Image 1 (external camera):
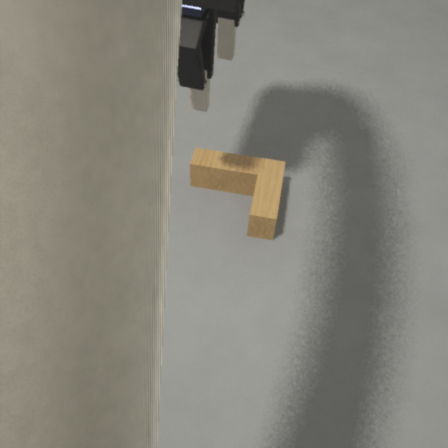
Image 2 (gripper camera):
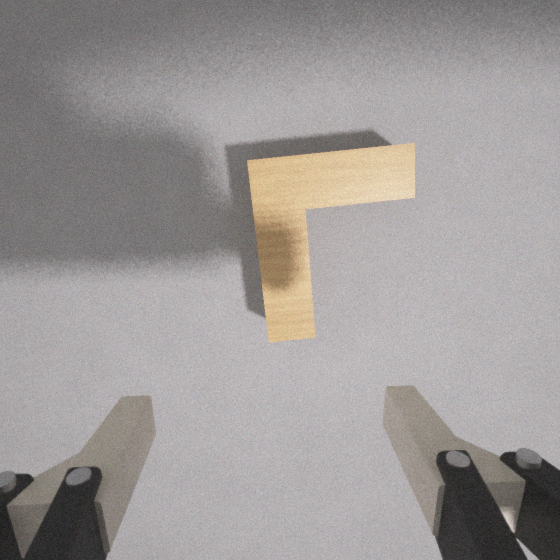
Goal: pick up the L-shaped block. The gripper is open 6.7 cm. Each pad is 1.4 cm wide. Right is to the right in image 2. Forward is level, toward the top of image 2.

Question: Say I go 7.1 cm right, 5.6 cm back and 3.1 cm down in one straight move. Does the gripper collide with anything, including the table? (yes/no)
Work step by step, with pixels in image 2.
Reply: Path of the gripper's tip: (270, 411) to (439, 475)
Height above the table: 10.5 cm to 7.4 cm
Nothing is in the way.
Answer: no
